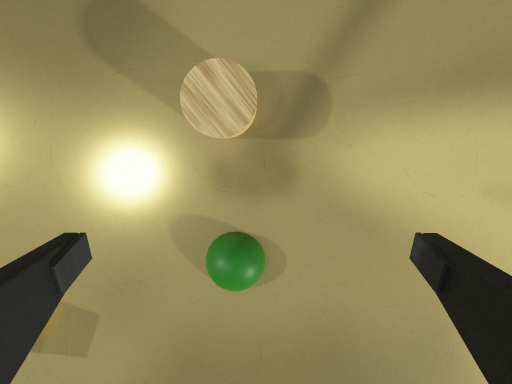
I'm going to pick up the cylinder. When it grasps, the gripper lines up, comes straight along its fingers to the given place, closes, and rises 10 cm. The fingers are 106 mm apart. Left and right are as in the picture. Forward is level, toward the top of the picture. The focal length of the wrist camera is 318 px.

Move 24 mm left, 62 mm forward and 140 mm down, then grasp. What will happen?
It's held firmly, and lifts cleanly.
